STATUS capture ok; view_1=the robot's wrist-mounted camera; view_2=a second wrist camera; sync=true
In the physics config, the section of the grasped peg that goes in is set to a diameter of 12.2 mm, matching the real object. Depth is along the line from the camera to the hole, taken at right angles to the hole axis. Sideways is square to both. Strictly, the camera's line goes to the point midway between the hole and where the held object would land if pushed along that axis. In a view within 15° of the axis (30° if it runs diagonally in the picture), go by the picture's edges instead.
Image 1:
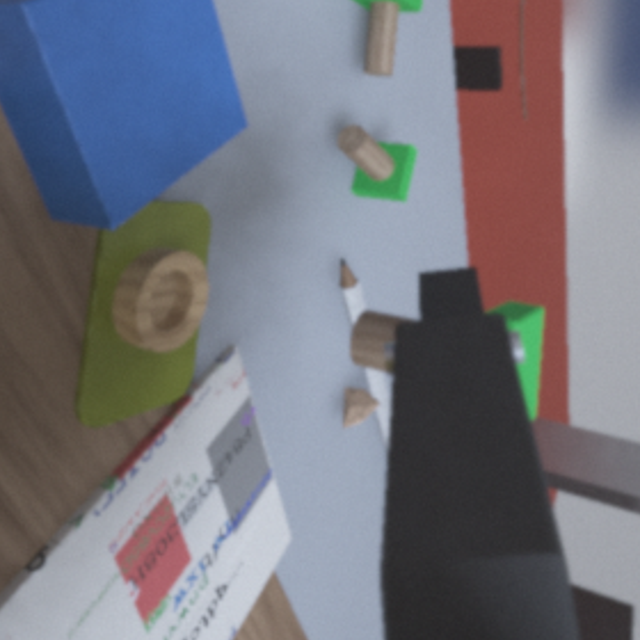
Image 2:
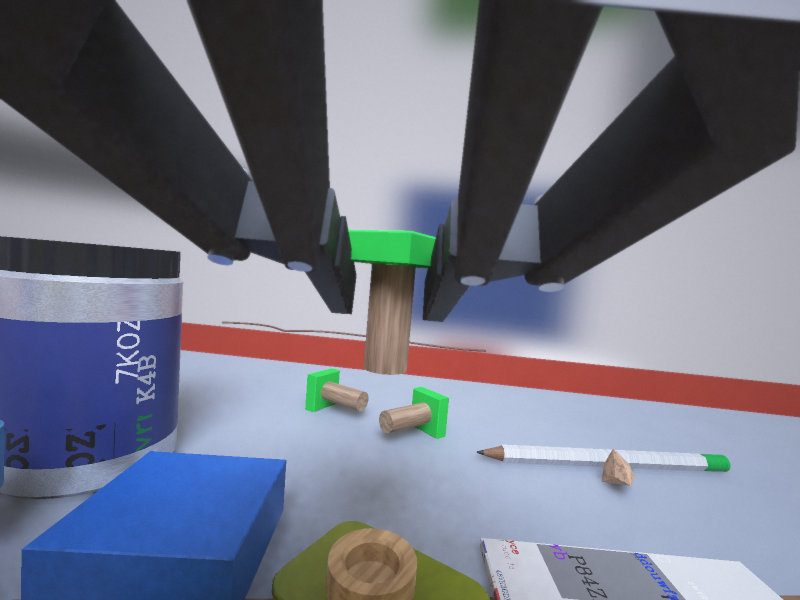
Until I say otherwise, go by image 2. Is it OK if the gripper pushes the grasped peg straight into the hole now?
Yes. It's lined up and straight, so push it straight in.

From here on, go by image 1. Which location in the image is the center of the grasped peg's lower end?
(362, 337)

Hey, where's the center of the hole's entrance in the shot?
(175, 301)

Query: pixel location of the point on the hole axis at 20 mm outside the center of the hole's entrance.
(235, 314)

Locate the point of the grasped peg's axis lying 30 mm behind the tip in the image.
(492, 365)

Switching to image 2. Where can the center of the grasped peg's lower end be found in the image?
(385, 368)

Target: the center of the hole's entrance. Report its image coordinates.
(372, 557)

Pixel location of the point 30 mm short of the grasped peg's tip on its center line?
(394, 262)

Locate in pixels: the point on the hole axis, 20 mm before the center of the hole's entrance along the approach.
(378, 492)

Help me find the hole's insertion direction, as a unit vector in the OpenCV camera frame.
[-0.08, 0.99, 0.07]

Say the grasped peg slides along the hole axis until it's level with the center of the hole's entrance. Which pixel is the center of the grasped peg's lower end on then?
(369, 555)

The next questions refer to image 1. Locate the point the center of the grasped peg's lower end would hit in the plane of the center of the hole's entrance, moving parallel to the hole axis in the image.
(176, 296)
